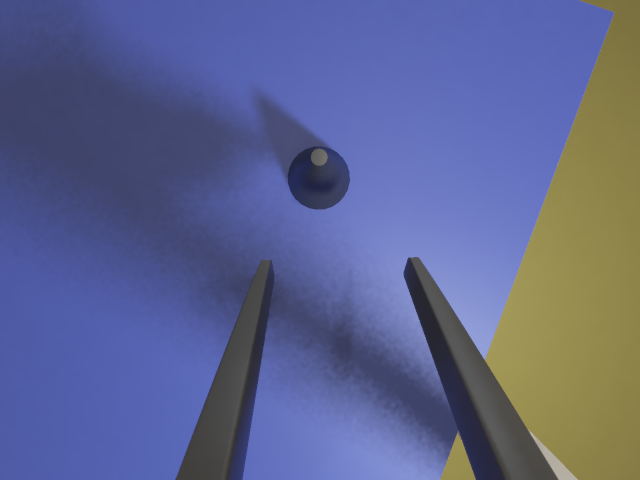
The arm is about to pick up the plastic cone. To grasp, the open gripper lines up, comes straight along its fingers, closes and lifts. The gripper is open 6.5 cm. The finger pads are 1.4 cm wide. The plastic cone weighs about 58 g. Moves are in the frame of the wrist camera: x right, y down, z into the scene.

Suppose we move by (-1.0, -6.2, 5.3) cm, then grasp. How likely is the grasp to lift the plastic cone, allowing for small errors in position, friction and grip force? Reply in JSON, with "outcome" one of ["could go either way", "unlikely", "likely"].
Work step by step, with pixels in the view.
Open fingertips: (273, 172) and (365, 170)
Their height above the table: 3.5 cm
Way in: clear.
The fingers overlap it by 2.5 cm from their tips.
Width at the pads: 3.2 cm
Once gripped, the pads press on it about 20° from head-on.
Weight: about 58 g
Center of mass: (318, 173)
The pads can hold that.
Answer: {"outcome": "likely"}

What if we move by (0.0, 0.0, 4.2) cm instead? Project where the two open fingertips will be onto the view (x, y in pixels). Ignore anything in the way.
(285, 260) and (383, 258)

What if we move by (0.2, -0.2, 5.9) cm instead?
(291, 255) and (380, 254)
